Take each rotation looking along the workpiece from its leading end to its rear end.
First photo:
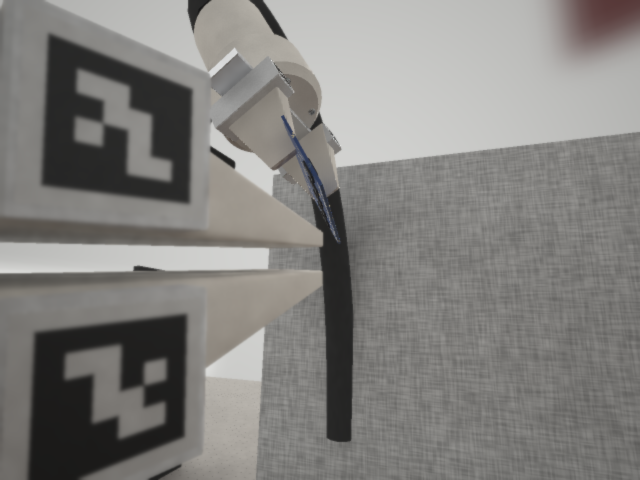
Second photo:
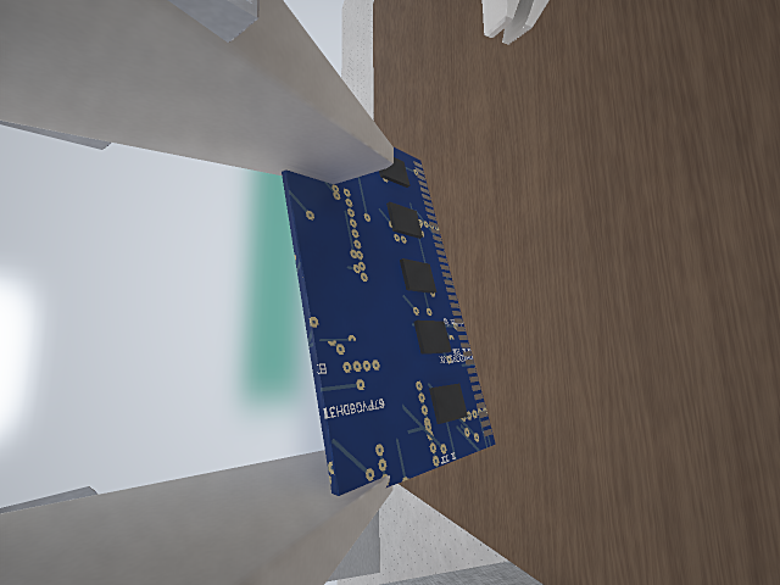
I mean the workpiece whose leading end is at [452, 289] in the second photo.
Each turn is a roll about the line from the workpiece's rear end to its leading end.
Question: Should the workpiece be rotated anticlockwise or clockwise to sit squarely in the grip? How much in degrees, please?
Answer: 18 deg anticlockwise

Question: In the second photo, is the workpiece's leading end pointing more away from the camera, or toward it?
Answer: Away
